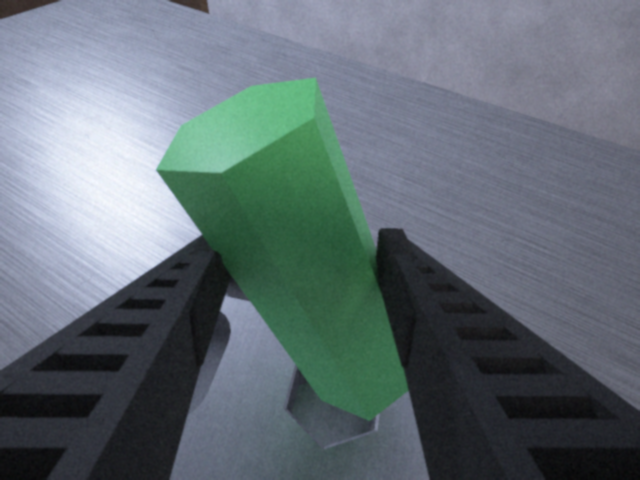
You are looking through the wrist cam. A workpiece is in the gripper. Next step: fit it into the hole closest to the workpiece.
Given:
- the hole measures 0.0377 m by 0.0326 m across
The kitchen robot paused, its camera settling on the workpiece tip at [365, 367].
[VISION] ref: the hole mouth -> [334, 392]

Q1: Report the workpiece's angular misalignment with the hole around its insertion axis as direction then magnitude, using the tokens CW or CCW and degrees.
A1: CCW 13
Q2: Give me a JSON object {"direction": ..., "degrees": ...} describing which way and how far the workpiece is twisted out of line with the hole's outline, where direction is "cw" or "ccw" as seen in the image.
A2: {"direction": "ccw", "degrees": 13}
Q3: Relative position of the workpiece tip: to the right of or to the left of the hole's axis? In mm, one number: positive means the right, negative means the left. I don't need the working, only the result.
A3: 8.2
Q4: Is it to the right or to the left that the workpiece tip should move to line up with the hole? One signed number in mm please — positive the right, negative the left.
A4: -8.2
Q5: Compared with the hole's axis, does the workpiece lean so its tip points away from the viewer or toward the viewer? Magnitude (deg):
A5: Toward, 1°
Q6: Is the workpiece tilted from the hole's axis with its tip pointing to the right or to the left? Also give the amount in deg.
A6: Right, 23°
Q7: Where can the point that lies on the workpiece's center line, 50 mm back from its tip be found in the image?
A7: [312, 264]
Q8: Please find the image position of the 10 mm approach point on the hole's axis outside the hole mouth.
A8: [336, 381]
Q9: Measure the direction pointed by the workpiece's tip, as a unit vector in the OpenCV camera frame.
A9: [0.33, 0.70, 0.63]
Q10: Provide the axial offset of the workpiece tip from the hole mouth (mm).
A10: 26.5 mm
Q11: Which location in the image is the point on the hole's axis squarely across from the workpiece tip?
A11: [340, 361]
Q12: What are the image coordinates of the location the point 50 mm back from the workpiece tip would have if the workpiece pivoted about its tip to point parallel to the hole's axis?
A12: [391, 275]
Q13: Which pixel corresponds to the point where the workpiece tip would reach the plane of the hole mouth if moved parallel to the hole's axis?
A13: [356, 397]
